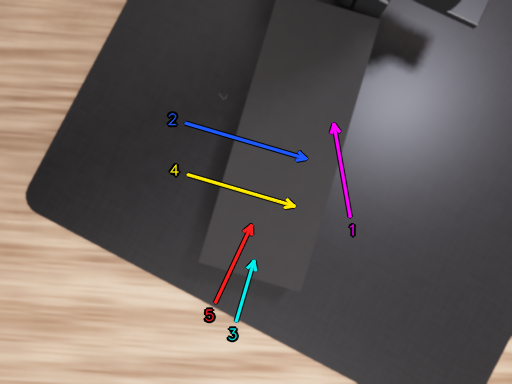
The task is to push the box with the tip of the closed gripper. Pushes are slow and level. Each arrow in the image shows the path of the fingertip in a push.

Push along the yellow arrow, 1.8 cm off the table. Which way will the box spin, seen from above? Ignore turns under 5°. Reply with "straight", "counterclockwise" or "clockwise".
counterclockwise
